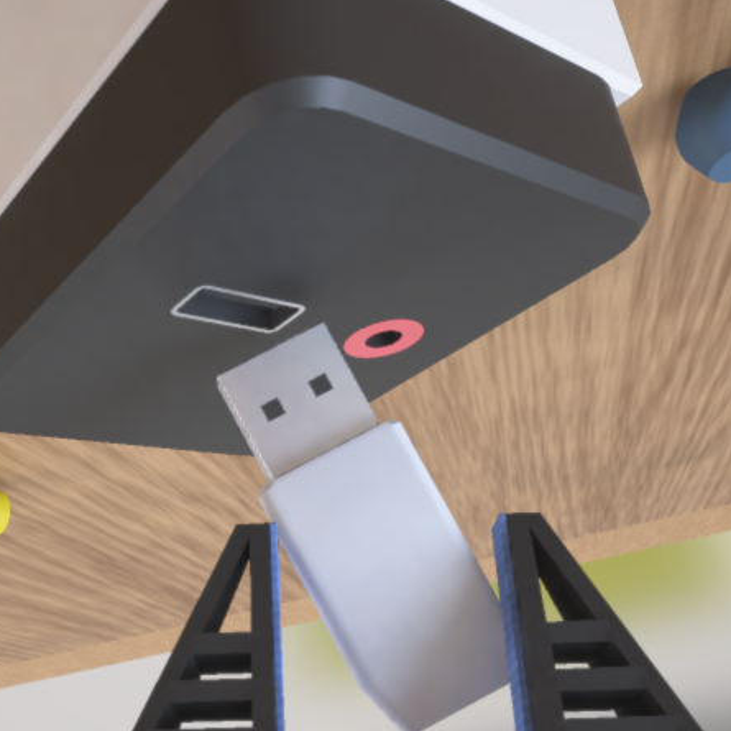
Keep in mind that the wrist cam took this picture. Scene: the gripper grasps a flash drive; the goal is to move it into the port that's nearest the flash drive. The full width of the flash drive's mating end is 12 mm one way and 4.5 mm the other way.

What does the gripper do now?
Swing the flash drive's rear end 17° left and 12° toward the camera, pivoting on its leading end. Roll it 40° clockwise, as seen from its rear end. Shift the flash drive 2 mm left and 2 mm toward the camera. Then push it straight in.

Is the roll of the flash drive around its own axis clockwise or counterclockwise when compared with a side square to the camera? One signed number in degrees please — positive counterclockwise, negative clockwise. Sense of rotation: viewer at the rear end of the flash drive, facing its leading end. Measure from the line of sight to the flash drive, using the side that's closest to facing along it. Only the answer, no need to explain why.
-9
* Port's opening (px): (239, 310)
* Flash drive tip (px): (268, 353)
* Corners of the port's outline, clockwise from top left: (173, 311), (202, 287), (302, 308), (272, 330)
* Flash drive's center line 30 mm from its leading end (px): (413, 618)
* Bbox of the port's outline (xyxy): [173, 287, 302, 330]
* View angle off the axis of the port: 63°
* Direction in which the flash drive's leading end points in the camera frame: [-0.46, -0.88, 0.12]
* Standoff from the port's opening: 4 mm
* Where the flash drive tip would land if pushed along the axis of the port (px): (261, 316)
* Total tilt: 21°
